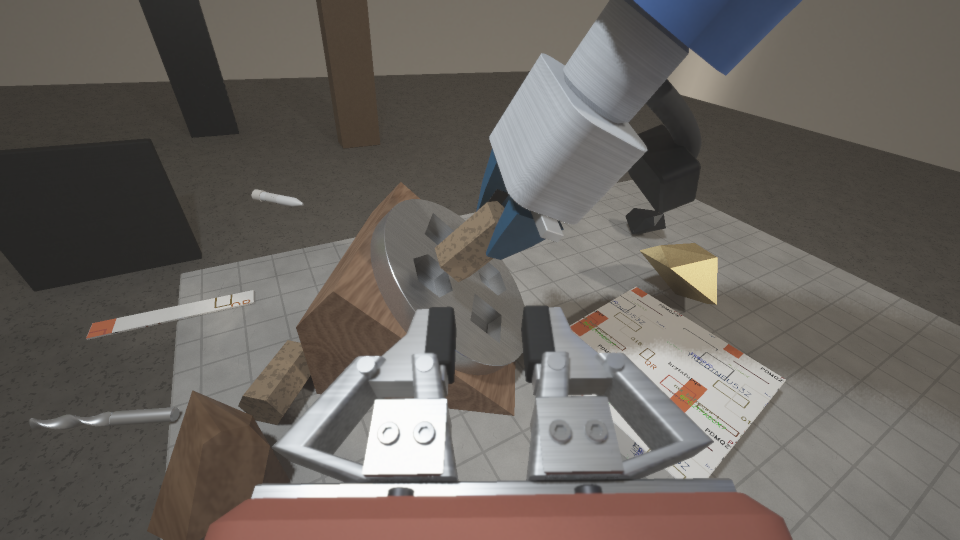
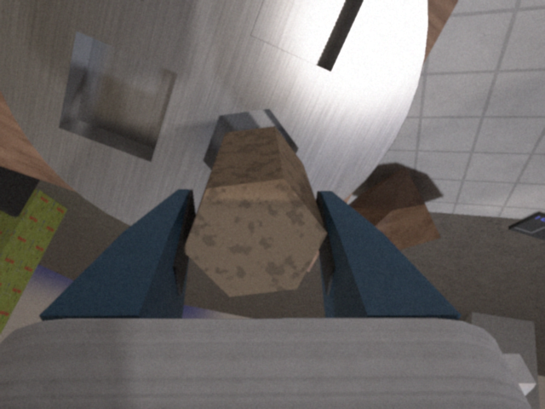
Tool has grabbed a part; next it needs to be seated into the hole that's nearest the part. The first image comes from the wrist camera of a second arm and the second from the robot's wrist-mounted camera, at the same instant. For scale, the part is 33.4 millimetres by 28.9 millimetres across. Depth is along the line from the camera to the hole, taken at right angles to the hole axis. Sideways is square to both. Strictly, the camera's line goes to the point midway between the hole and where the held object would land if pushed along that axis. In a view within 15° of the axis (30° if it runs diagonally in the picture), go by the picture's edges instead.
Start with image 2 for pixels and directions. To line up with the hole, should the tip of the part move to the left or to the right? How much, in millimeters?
left, 2.3 mm
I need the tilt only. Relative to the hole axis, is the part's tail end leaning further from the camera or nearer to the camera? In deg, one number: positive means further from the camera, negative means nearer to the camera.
0
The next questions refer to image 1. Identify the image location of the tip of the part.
[452, 262]
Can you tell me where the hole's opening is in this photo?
[433, 275]
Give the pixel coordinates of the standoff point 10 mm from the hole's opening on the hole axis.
[442, 267]
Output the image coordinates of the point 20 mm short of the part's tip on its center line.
[472, 246]
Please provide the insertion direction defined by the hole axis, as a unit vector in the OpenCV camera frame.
[-0.71, 0.53, 0.47]
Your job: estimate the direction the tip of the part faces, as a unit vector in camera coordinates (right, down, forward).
[-0.71, 0.54, 0.46]
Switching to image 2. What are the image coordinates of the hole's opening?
[250, 154]
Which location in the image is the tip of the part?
[256, 169]
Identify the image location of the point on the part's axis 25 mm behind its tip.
[255, 197]
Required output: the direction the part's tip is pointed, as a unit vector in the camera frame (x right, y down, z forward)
[-0.02, -0.42, 0.91]
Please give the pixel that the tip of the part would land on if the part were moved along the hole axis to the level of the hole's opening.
[256, 153]
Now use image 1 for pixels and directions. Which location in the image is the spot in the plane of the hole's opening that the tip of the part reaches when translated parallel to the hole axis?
[434, 277]
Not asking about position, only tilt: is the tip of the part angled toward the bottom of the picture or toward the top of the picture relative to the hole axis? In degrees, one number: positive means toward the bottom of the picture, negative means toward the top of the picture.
0
